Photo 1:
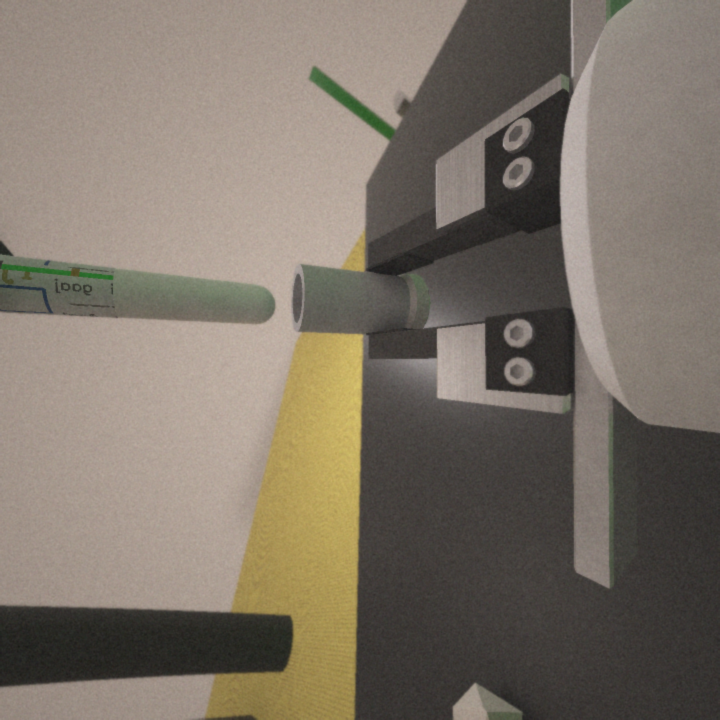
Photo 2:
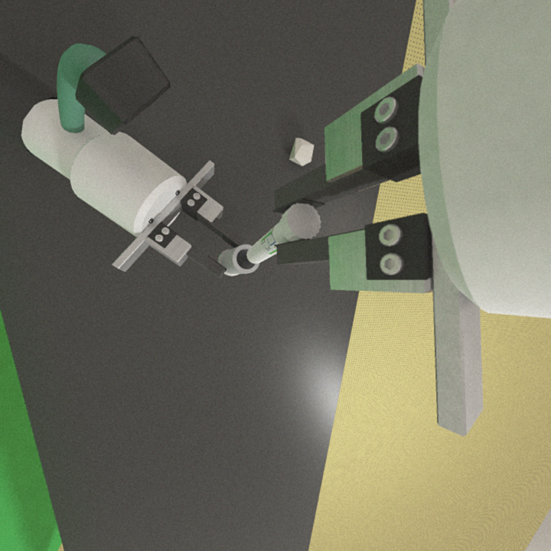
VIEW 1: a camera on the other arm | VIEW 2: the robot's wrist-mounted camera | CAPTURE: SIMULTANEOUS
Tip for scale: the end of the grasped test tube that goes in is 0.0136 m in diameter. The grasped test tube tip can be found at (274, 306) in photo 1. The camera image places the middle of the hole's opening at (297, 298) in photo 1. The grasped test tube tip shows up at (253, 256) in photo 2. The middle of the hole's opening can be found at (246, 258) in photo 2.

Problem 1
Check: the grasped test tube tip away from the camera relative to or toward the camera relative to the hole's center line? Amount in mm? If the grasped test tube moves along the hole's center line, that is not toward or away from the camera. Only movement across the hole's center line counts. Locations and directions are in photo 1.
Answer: 1 mm away
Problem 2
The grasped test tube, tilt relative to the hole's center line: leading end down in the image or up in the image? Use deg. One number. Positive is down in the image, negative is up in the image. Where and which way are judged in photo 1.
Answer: +1
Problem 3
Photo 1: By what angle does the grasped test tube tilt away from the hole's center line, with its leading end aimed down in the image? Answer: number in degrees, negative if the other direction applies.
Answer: +1
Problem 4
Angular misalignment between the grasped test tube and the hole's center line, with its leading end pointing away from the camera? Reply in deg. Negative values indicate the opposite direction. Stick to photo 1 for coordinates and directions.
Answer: +8
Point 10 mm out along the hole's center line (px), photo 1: (268, 296)
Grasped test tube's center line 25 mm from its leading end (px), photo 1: (193, 299)
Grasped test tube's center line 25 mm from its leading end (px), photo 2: (262, 250)
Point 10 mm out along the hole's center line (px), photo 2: (250, 257)
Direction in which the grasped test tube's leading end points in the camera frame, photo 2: [-0.35, 0.10, 0.93]
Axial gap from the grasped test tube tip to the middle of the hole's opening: 8 mm
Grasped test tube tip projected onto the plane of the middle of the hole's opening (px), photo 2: (250, 257)
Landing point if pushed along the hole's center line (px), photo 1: (296, 307)
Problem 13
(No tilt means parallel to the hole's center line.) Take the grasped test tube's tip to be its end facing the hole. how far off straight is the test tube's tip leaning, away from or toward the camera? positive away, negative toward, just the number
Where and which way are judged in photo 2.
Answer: +5°
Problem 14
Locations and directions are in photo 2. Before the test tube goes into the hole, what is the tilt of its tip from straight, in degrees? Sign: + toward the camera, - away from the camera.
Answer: -5°
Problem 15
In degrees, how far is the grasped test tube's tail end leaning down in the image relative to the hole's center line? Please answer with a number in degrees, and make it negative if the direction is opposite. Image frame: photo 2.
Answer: -7
